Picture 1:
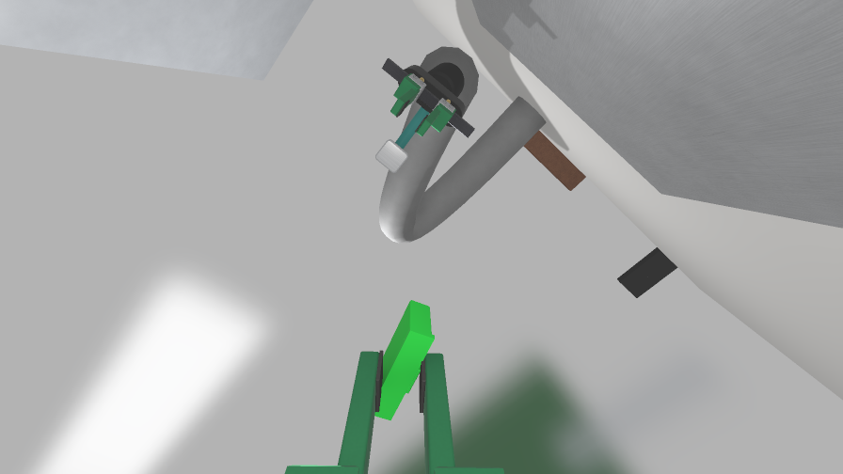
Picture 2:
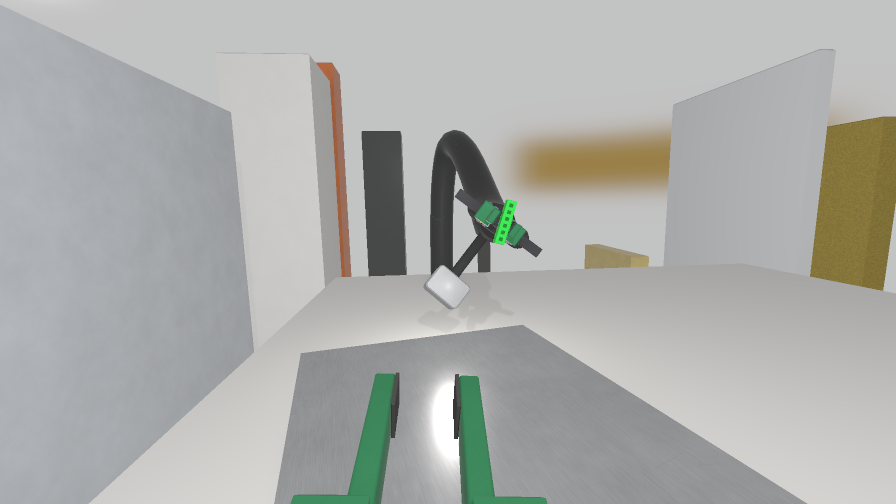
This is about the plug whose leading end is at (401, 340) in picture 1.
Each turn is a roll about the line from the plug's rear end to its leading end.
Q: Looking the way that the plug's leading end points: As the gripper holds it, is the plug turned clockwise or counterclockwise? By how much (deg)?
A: clockwise, 20°
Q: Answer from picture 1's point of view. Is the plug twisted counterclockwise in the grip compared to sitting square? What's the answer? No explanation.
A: no
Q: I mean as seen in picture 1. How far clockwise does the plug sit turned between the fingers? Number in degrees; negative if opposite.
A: 20
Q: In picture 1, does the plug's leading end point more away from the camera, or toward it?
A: away
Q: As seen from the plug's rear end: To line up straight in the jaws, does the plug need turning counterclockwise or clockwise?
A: counterclockwise
